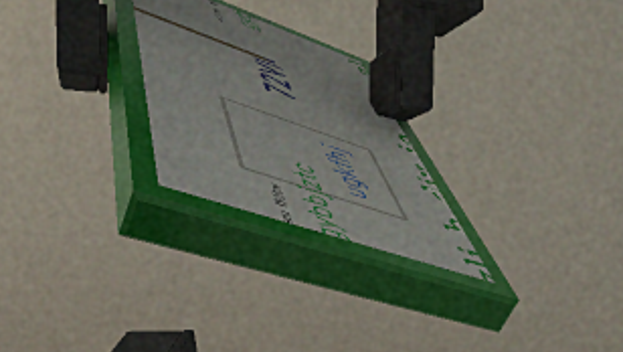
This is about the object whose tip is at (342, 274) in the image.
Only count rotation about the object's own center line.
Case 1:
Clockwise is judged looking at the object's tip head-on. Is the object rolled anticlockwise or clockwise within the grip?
clockwise

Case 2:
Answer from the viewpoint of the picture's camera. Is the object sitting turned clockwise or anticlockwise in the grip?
clockwise

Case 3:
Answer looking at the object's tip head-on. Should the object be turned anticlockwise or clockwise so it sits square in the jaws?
anticlockwise

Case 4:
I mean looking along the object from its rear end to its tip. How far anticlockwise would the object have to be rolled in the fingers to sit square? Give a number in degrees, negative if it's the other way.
-15
